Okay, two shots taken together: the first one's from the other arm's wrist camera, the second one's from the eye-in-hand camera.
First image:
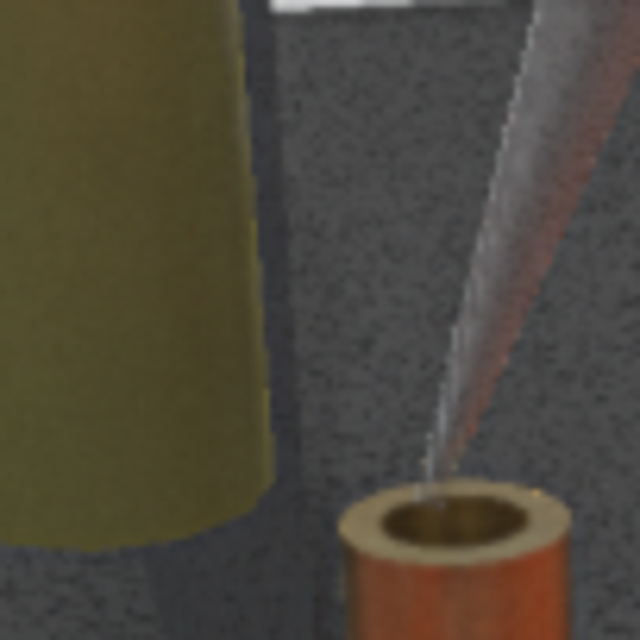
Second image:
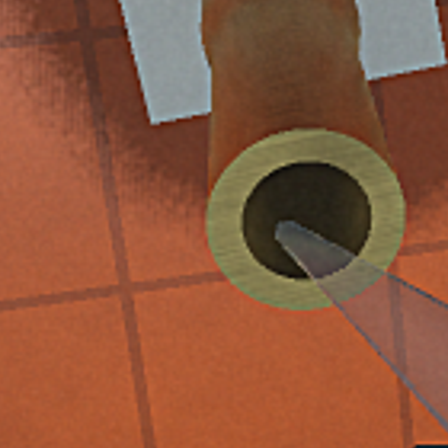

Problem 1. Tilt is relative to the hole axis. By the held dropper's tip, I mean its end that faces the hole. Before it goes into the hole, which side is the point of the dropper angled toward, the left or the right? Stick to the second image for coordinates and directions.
It's angled toward the left.
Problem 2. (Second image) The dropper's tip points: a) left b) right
a
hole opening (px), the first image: [455, 521]
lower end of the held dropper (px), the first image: [428, 501]
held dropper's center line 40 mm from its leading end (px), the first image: [589, 33]
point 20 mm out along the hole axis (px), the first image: [444, 285]
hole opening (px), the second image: [307, 221]
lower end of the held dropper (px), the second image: [285, 231]
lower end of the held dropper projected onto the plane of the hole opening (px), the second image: [285, 223]
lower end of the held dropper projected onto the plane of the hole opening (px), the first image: [429, 523]
